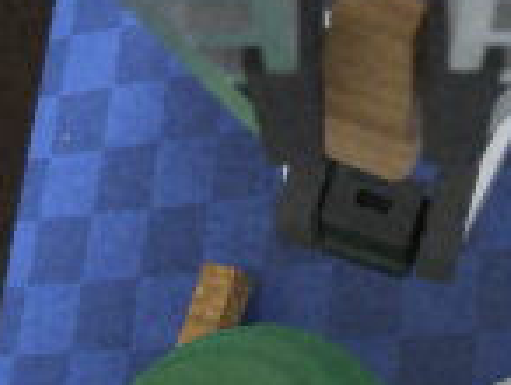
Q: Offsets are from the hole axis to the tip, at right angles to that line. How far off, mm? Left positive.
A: 1.0 mm

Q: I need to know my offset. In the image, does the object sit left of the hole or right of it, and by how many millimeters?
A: Left of it, 1.0 mm

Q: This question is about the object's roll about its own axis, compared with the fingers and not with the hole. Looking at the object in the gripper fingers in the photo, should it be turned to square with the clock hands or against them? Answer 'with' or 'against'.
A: against

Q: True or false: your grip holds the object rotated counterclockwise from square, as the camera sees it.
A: False

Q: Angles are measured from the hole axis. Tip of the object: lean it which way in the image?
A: Right

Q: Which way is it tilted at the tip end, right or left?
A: left

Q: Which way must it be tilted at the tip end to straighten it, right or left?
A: right

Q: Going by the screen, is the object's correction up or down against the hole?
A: The correction is up on the screen.

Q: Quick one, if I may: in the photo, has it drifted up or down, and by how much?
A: Down, 2.6 mm

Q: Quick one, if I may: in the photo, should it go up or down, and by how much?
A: Up, 2.6 mm
